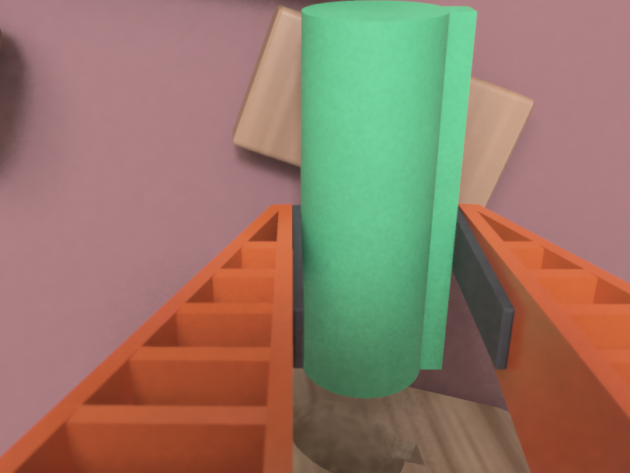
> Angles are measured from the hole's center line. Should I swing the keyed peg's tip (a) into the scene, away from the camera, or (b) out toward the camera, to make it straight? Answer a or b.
b
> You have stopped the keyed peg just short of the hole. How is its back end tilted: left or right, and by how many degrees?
Left, 14.5°
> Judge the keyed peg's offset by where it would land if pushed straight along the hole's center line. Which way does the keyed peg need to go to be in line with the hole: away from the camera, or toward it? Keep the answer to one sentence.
It needs to go toward the camera.
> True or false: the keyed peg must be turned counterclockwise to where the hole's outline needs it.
True
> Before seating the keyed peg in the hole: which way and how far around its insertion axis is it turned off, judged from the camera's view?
clockwise 4.1°
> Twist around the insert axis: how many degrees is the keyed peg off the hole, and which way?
4.1°, clockwise
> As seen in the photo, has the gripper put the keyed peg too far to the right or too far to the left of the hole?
It has put it too far to the left.
